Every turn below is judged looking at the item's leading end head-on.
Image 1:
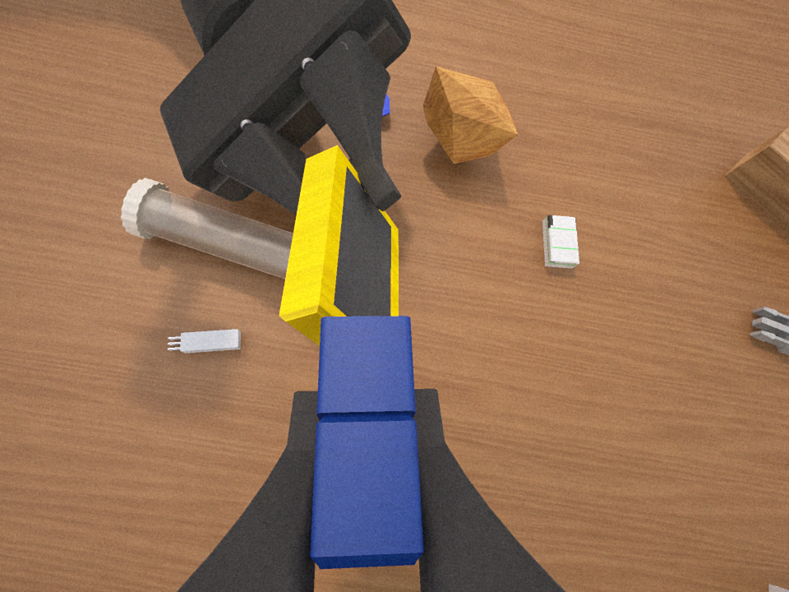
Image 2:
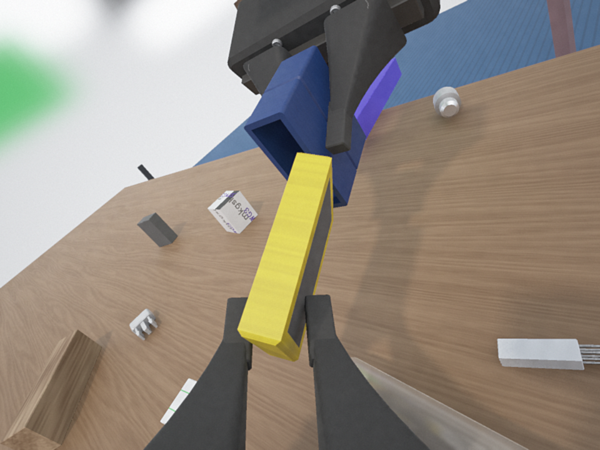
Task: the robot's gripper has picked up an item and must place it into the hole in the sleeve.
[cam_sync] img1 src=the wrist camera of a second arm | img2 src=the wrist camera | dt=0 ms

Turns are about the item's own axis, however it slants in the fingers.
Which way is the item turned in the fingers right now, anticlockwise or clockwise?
Clockwise

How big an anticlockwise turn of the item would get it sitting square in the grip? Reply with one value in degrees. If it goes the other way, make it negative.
9
